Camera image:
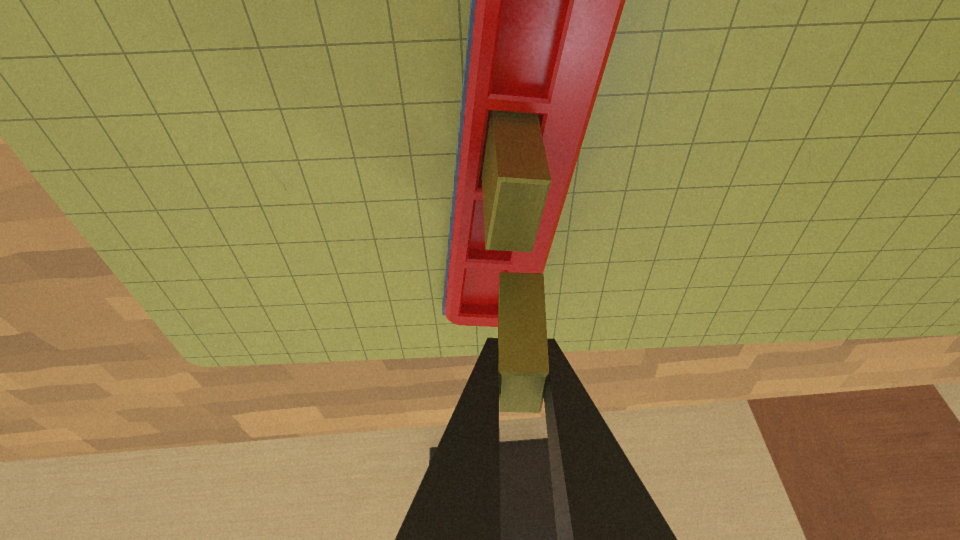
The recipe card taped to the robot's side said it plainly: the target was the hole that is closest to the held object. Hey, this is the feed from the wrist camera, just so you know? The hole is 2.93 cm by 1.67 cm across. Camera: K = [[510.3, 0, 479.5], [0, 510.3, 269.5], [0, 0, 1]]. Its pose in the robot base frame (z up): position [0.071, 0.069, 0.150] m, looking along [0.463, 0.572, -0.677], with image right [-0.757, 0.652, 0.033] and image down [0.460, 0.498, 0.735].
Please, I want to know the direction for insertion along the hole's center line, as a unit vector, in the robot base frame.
[0.00, 0.00, -1.00]

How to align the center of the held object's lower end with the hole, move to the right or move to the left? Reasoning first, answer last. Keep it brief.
Leading end at (519, 295), hole at (494, 234)
Gap along the axis ≈ 24.8 mm
Pushed straight in, it lands at (513, 244)
Its miss has a component of 18.3 px to the right
Scale that way ≈ 2.7 px/mm
Offset = 18.3 / 2.7 = 6.8 mm
Answer: Left

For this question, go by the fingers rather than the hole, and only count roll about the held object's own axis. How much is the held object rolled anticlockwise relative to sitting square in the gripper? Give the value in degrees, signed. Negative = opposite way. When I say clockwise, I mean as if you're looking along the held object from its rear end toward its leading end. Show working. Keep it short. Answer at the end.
Across its leading end, its midline runs from (501, 294) to (537, 295)
Square in the fingers, that would run from (501, 294) to (537, 295)
So it's rolled about 0°
Answer: 0

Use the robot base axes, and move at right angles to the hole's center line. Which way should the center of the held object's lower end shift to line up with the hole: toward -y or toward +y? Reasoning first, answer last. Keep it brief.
Move to the right ≈ -6.8 mm, along [-0.82, 0.57, 0.00]
Move further from the camera ≈ -6.2 mm, along [0.57, 0.82, 0.00]
y: -6.8 × 0.57 + -6.2 × 0.82 = -9.0 mm
Answer: -y

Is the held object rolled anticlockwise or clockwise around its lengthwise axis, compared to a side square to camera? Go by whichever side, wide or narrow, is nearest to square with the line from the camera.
Clockwise

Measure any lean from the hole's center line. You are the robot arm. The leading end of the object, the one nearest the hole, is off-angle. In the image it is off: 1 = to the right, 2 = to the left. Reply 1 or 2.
1

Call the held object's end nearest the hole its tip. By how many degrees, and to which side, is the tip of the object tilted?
4° to the right

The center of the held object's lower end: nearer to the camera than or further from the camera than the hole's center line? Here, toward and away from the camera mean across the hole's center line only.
Further

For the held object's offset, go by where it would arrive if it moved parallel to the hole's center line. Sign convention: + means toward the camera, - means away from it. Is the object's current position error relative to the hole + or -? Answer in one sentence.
The error is -.

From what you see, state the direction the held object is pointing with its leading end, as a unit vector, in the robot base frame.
[-0.10, -0.01, -1.00]

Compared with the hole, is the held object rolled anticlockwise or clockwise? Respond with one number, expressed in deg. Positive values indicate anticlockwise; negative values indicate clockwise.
7

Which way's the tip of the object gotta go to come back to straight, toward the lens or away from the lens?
Away

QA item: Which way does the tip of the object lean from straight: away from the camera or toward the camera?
The tip leans 4° toward the camera.

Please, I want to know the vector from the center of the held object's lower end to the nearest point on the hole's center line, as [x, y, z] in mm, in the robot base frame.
[2.0, -9.0, 0.0]
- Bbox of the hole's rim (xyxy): [468, 201, 523, 262]
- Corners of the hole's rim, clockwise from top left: (476, 201), (523, 205), (510, 262), (468, 260)
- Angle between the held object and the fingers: 20°
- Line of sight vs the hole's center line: 43°
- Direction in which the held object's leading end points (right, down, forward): [0.03, -0.78, 0.62]
